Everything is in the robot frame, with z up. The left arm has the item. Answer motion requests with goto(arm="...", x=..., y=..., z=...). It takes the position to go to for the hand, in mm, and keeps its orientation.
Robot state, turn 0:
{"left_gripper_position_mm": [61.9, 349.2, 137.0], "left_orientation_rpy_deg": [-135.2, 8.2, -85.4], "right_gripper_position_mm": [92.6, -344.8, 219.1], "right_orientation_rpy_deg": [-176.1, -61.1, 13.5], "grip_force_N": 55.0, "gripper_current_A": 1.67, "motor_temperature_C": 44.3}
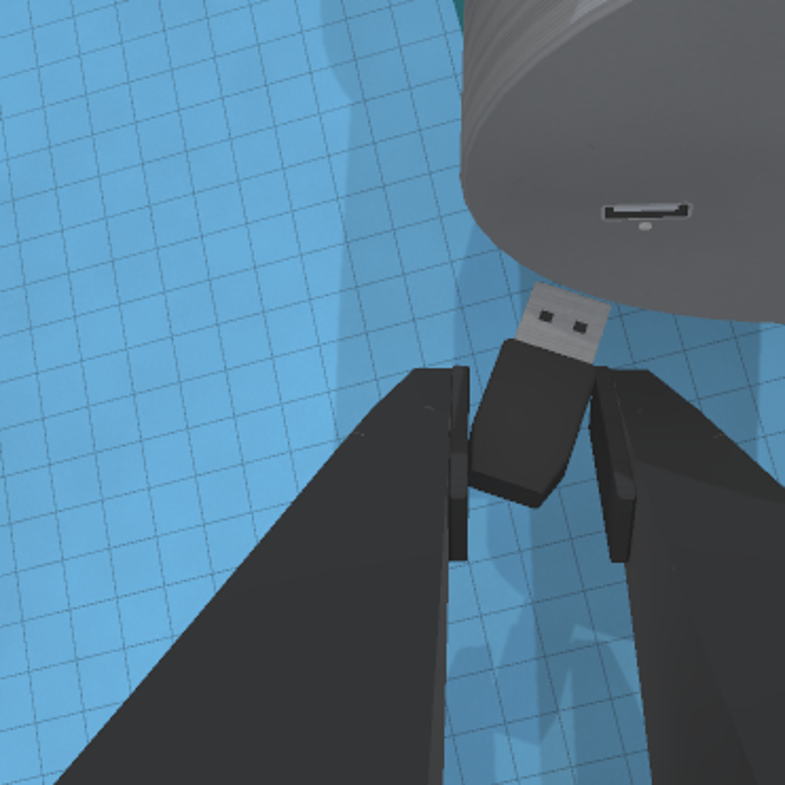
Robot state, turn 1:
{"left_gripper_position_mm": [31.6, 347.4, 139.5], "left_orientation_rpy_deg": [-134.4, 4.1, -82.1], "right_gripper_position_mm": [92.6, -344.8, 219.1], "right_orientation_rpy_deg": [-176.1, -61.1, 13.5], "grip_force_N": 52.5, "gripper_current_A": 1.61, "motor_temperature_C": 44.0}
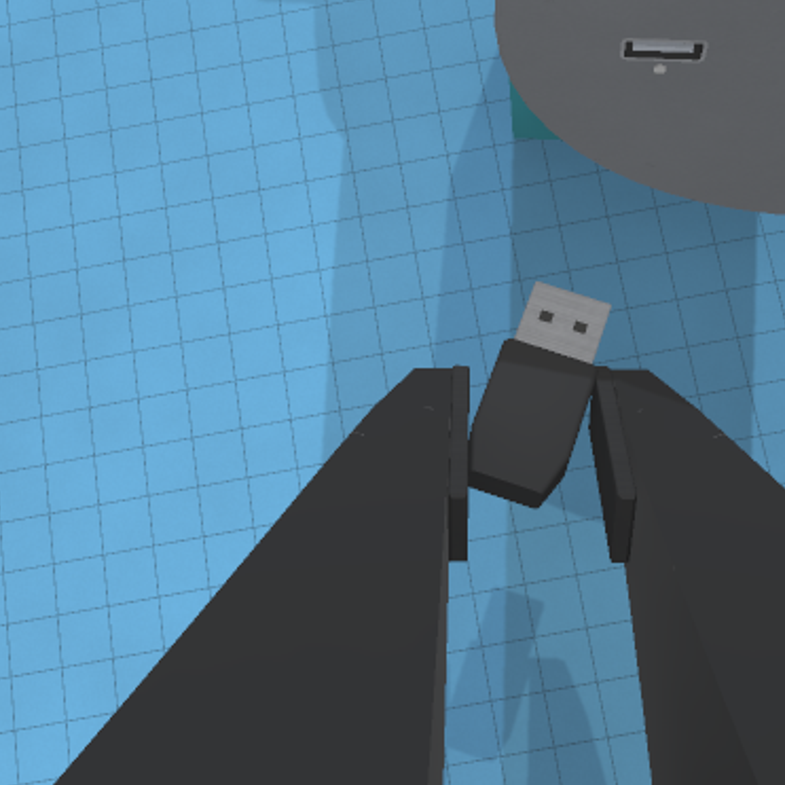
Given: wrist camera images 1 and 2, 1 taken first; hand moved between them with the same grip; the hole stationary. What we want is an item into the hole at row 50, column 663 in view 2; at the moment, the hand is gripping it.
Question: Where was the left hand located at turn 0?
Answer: [61.9, 349.2, 137.0]

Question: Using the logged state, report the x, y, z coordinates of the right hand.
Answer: [92.6, -344.8, 219.1]

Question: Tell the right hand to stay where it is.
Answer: goto(arm="right", x=92.6, y=-344.8, z=219.1)
